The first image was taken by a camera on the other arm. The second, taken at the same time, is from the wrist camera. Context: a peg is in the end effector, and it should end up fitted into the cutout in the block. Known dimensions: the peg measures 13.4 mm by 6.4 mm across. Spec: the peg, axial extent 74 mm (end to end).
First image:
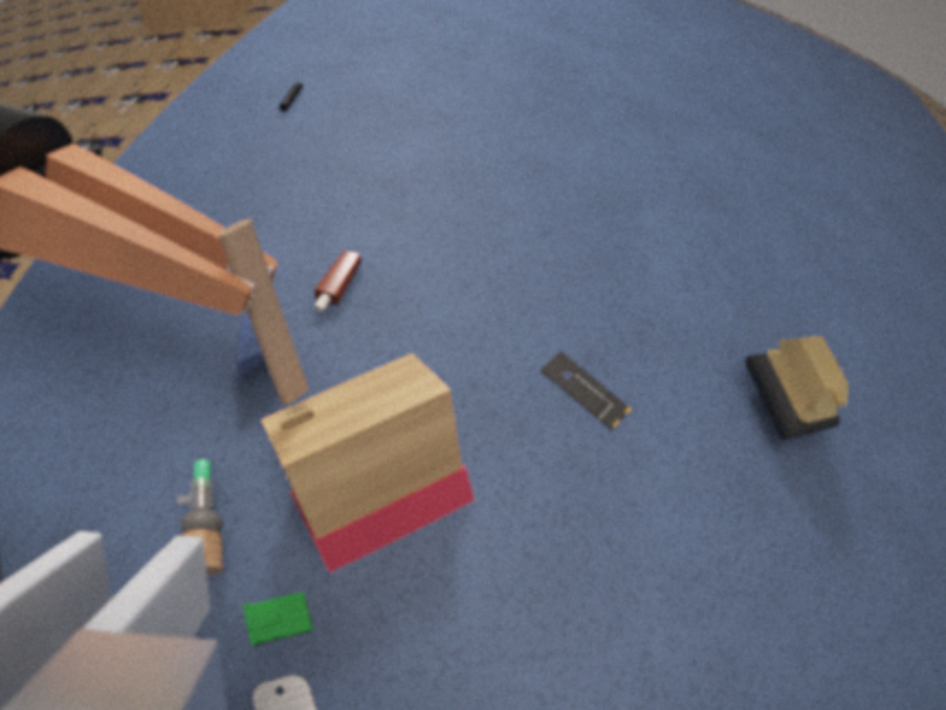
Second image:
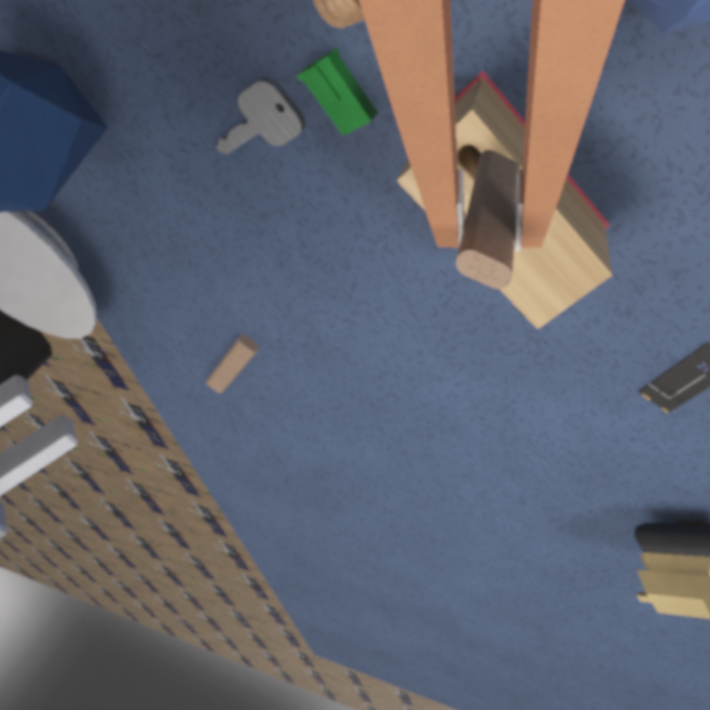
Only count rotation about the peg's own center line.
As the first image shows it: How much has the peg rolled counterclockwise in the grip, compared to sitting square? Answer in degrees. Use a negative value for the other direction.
-24

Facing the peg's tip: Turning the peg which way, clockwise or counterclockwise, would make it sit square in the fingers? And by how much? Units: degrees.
Clockwise, 24 degrees

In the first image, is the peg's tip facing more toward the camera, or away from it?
Away

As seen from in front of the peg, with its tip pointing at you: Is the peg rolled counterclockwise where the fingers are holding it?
Yes

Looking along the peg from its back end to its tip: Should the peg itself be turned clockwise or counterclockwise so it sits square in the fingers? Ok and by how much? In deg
Counterclockwise, 24 degrees
